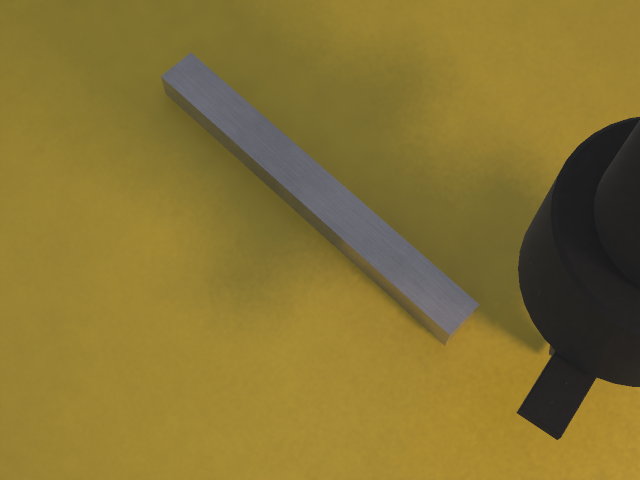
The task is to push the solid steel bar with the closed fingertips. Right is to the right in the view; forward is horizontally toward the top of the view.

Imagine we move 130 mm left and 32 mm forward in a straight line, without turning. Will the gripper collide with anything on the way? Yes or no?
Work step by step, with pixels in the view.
Path of the gripper's tip: (559, 351) to (288, 287)
Height above the table: 10 mm to 10 mm
After 43 mm, a finger hits the solid steel bar at (470, 313).
Answer: Yes
